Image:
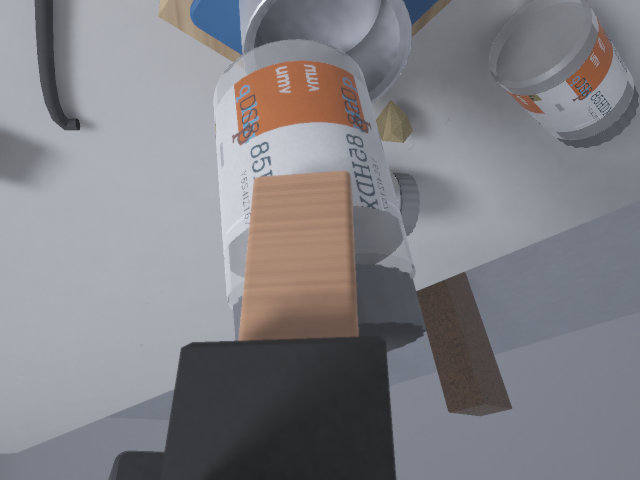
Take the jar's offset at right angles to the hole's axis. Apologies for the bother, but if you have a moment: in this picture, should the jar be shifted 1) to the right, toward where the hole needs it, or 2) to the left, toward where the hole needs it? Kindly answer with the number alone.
1
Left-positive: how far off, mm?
14.0 mm
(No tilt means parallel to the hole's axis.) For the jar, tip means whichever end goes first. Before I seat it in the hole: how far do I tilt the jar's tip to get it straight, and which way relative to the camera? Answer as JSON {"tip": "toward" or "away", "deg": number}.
{"tip": "away", "deg": 6}
